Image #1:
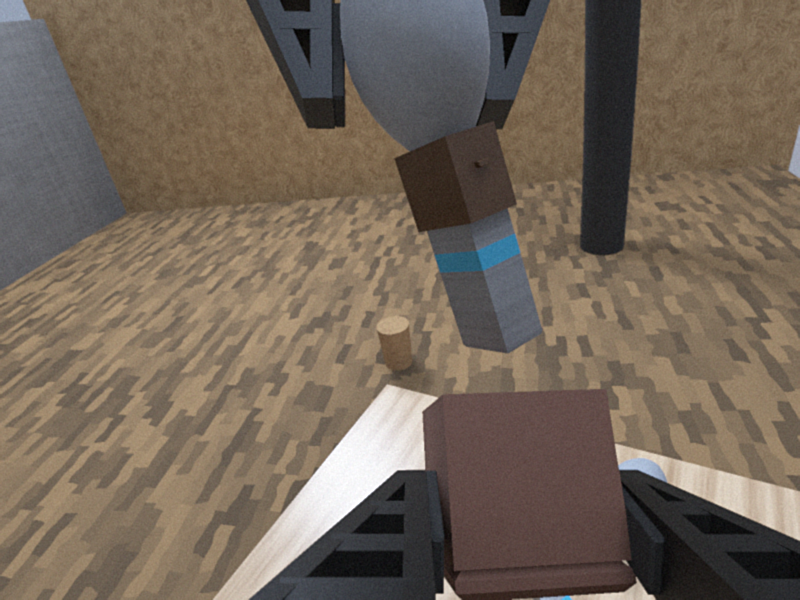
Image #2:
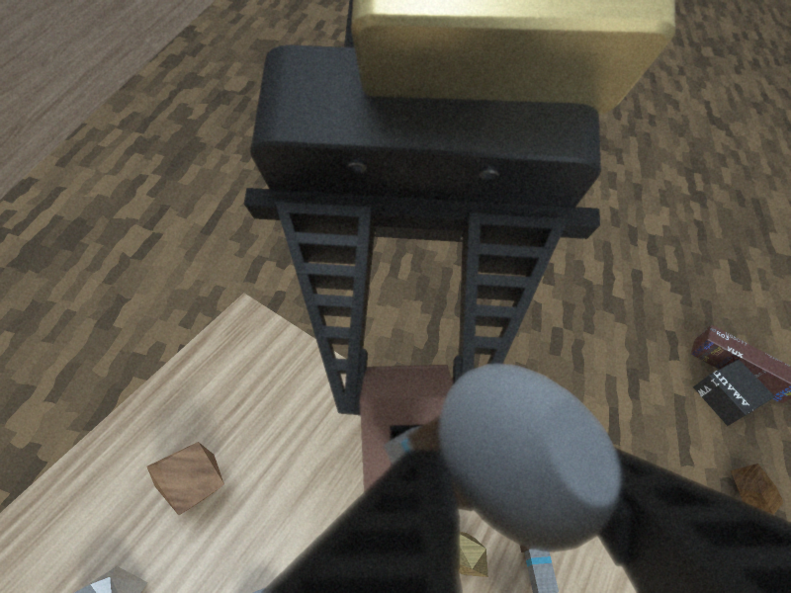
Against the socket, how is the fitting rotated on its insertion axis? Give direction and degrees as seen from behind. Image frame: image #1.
Anticlockwise 22.7°
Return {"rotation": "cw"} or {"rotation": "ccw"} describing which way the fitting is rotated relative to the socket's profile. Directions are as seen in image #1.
{"rotation": "ccw"}
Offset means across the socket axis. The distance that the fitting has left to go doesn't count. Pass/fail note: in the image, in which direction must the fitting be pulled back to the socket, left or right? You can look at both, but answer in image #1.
Left
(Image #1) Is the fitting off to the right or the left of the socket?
It's off to the right.
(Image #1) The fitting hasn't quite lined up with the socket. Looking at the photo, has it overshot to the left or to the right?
It has overshot to the right.
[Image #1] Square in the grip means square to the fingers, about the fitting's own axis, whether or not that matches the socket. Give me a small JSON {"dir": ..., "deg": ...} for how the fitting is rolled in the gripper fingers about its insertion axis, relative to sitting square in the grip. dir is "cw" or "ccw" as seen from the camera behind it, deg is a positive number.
{"dir": "ccw", "deg": 27.4}
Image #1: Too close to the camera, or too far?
Too close.
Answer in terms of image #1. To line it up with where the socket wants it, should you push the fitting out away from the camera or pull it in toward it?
Push out
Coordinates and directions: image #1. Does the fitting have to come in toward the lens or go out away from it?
out
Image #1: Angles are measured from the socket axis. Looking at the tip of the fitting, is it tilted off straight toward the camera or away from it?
Away
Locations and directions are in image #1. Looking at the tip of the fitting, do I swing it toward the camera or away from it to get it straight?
Toward
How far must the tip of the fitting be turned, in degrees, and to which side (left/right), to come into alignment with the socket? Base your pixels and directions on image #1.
10.6 degrees, left
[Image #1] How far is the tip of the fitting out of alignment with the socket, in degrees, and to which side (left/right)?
10.6 degrees, right
